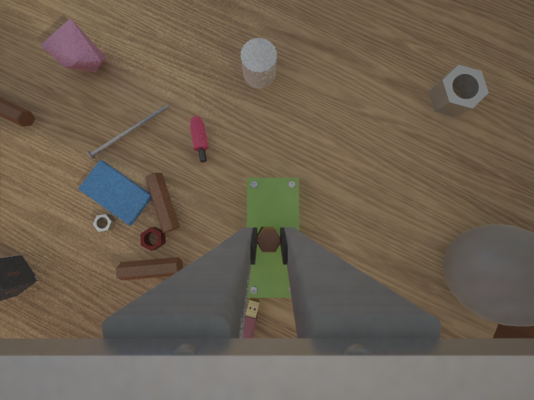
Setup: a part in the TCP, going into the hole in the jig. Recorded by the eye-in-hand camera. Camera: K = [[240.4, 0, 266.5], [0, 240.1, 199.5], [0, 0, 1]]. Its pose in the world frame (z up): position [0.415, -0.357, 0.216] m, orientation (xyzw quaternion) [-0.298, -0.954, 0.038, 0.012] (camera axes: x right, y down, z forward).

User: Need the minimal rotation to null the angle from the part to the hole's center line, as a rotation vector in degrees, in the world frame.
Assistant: [0, 0, 0]
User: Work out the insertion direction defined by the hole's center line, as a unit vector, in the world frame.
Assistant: [0.00, 0.00, -1.00]
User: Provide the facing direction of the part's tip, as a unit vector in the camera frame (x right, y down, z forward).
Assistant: [0.00, 0.08, 1.00]
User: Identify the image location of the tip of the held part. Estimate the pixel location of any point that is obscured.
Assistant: (268, 235)
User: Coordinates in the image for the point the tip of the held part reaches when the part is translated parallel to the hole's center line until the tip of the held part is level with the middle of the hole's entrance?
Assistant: (268, 234)
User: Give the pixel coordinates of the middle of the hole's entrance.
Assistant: (266, 235)
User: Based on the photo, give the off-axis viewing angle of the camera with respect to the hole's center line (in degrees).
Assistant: 4
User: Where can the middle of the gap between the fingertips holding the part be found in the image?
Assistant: (268, 235)
